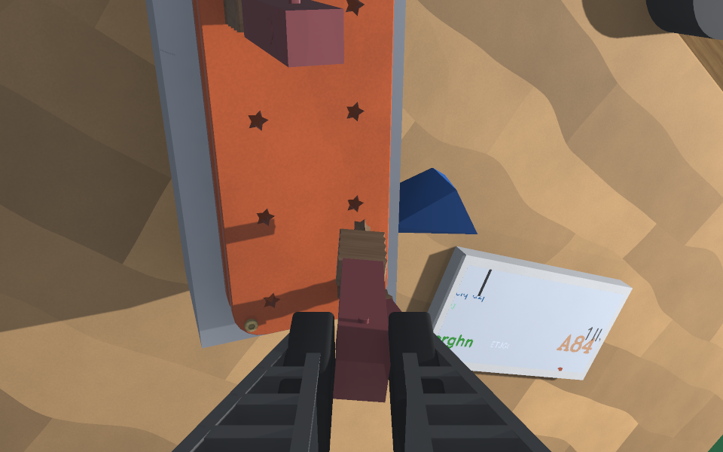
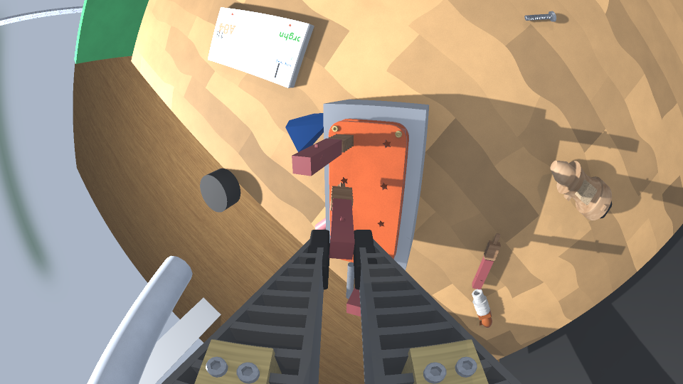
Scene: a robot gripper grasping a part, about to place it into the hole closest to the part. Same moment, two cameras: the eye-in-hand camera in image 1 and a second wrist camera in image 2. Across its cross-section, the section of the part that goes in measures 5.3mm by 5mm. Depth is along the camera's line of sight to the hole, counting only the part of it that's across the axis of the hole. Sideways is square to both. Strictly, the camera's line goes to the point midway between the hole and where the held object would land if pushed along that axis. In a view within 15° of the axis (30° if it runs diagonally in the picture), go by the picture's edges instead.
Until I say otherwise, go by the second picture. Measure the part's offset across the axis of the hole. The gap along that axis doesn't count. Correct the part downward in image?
Yes
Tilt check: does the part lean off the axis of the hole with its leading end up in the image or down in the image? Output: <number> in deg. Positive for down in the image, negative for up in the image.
-1
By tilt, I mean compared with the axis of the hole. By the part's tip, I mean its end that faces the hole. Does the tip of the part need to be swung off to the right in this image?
Yes.
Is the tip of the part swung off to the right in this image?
No.
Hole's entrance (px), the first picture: x=354, y=204
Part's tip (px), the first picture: x=361, y=226
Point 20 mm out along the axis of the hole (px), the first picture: x=378, y=229
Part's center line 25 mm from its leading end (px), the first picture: x=361, y=265
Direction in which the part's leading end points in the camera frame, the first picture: [0.00, -0.42, 0.91]
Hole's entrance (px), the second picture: x=344, y=180
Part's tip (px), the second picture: x=341, y=185
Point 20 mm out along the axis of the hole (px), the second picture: x=333, y=191
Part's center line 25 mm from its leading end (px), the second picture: x=341, y=202
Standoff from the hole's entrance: 12.7 mm
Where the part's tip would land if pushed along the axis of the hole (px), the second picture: x=347, y=178
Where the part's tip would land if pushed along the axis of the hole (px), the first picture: x=347, y=210
